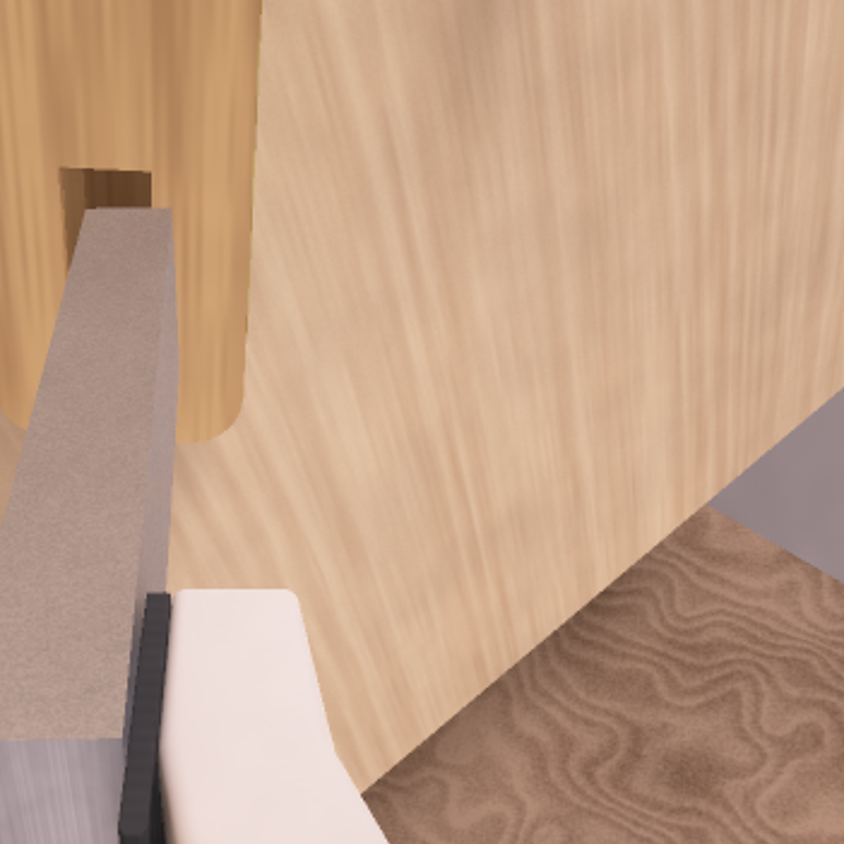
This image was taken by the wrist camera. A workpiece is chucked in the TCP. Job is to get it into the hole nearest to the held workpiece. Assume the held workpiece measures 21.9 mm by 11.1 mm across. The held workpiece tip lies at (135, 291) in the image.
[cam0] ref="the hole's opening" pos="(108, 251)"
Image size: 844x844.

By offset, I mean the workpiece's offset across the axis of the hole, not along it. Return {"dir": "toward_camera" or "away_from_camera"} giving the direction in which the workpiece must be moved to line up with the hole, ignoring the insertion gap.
{"dir": "away_from_camera"}
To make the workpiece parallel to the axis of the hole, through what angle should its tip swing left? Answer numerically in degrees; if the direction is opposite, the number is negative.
-1
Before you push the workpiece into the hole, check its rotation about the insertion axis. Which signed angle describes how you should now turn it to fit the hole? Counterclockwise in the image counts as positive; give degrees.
-3°
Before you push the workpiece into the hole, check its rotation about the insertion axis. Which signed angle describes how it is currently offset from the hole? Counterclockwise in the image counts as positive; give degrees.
+3°
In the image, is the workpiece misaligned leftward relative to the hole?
No
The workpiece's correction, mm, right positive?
-5.0 mm
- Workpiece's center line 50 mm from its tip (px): (106, 485)
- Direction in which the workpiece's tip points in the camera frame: [-0.03, -0.65, 0.76]
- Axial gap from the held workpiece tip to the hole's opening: 28.2 mm
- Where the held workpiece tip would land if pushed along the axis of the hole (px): (149, 219)
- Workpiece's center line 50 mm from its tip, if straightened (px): (95, 485)
